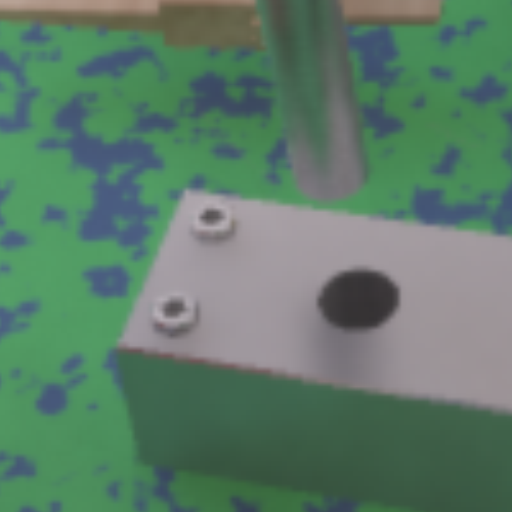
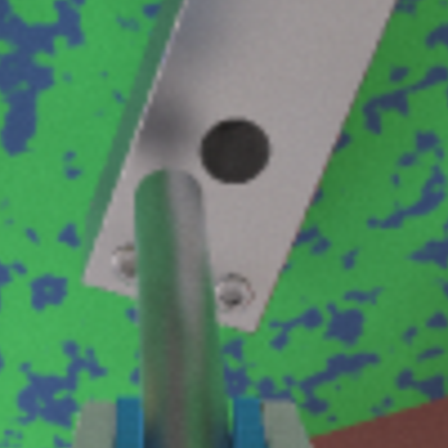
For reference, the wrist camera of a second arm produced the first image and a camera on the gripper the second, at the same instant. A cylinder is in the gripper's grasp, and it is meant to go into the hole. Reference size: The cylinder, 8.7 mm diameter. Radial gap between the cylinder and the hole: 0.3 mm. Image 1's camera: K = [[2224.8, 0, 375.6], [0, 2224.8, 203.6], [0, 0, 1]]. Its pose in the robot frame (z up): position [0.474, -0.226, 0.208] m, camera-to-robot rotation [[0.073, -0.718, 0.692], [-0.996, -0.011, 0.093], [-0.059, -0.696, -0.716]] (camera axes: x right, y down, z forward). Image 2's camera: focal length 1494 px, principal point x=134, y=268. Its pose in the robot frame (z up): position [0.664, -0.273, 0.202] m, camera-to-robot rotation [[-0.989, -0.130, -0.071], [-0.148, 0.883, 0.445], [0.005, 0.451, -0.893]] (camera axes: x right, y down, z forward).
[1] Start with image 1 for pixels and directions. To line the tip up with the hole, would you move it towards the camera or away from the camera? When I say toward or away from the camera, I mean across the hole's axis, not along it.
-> Towards

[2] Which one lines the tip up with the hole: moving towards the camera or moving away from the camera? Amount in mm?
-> 8.9 mm towards

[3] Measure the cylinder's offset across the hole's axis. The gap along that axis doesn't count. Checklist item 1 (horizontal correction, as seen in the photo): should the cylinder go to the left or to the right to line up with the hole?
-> Right
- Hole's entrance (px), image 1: x=359, y=299
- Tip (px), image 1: x=332, y=173
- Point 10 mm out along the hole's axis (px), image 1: x=353, y=238
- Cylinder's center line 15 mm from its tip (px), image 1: x=313, y=76
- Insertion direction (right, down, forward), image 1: [0.06, 0.70, 0.72]
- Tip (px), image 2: x=168, y=199
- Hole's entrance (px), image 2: x=235, y=151
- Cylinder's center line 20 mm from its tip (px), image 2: x=174, y=281
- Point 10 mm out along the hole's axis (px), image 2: x=240, y=182
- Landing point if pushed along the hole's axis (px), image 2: x=166, y=163
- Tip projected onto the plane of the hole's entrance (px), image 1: x=339, y=243

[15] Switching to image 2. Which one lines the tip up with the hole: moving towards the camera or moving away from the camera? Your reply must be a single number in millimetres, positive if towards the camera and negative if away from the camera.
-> 0.5
